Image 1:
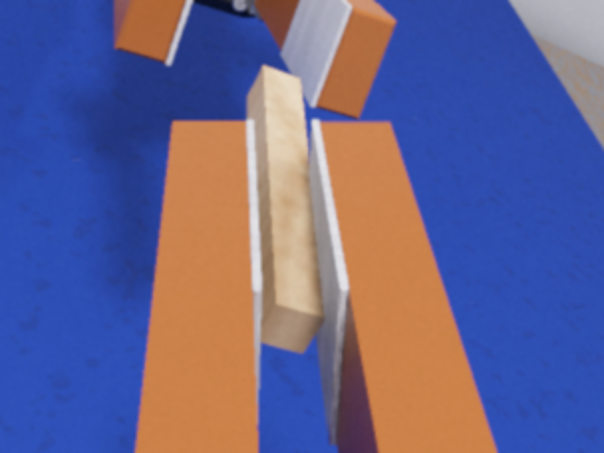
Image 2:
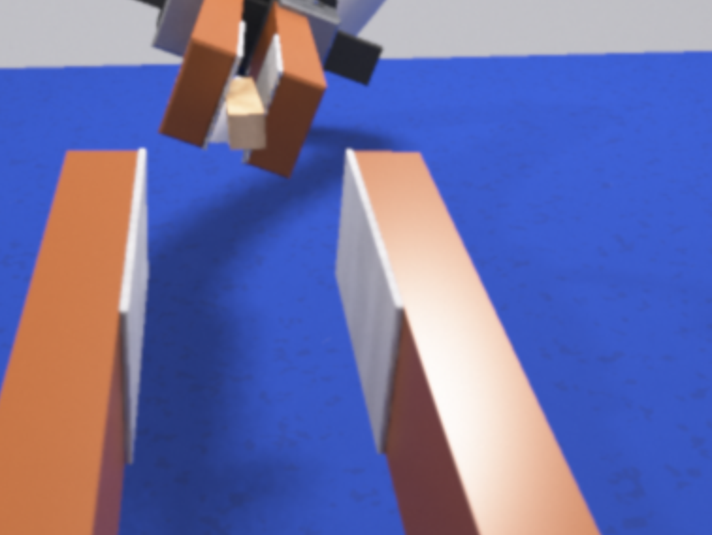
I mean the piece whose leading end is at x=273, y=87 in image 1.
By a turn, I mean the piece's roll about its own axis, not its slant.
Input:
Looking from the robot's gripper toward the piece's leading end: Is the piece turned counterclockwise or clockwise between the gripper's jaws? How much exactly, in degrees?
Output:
clockwise, 23°
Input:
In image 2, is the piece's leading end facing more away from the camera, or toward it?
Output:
toward
